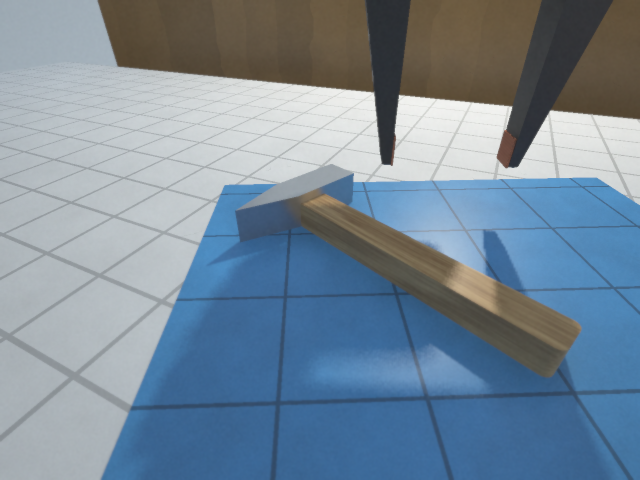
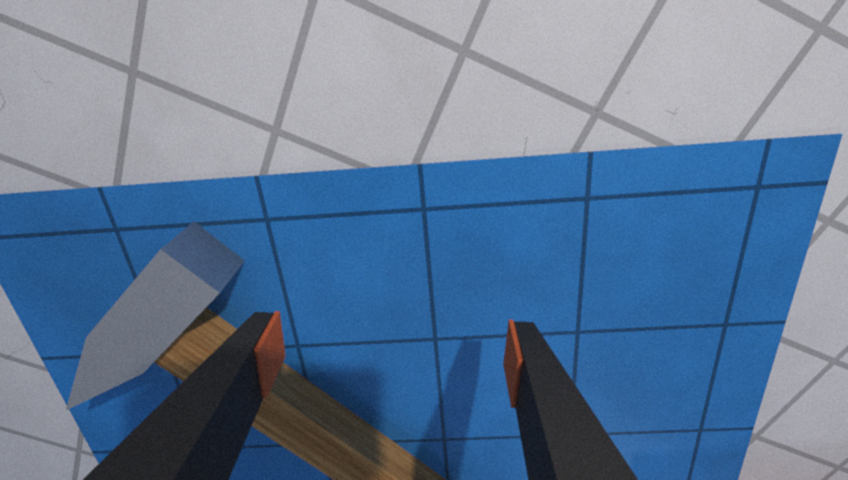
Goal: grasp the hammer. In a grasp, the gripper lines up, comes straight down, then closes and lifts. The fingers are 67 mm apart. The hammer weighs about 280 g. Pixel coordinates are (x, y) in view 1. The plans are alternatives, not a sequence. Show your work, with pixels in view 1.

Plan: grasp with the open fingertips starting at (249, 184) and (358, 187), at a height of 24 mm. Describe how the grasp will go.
Way in: clear.
Between the pads: nothing. They close 2 mm short of it.
Answer: The fingers miss it, and close on air.

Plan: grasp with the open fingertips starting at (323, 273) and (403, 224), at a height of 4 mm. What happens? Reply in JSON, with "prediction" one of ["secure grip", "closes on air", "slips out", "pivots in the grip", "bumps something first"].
Way in: clear.
The fingers overlap it by 12 mm from their tips.
Width at the pads: 19 mm
Once gripped, the pads press on it head-on.
Weight: about 280 g
Center of mass: (313, 203), 49 mm horizontally from the middle of where it's gripped
The pads can hold that.
Answer: {"prediction": "secure grip"}

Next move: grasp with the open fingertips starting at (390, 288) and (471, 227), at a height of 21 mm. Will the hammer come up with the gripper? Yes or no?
Way in: clear.
Between the pads: nothing. They close 5 mm short of it.
Answer: No

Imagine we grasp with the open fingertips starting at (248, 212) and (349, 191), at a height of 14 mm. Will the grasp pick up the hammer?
Way in: a finger hits the hammer at (247, 204).
Answer: No.

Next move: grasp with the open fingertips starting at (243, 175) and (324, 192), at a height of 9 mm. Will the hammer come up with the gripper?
Way in: a finger hits the hammer at (330, 172).
Answer: No.
